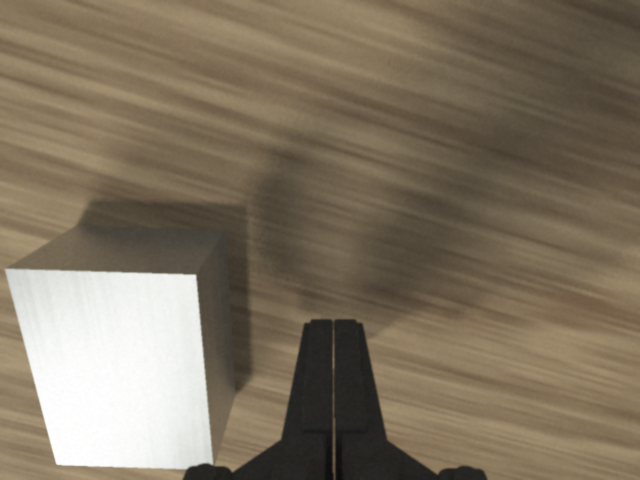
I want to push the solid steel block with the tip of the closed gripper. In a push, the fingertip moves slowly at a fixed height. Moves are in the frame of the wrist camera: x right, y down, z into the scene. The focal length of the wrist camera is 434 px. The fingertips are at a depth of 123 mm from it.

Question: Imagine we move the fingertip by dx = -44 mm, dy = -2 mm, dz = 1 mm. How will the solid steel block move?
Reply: It slides along with almost no turn.

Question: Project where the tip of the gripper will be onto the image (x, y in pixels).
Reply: (179, 349)

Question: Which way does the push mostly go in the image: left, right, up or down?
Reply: left

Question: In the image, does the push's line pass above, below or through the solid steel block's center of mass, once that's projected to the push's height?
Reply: Through it

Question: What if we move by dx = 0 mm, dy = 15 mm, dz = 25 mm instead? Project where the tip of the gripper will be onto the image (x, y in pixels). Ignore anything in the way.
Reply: (331, 381)

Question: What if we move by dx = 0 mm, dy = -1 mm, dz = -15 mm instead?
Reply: (335, 366)
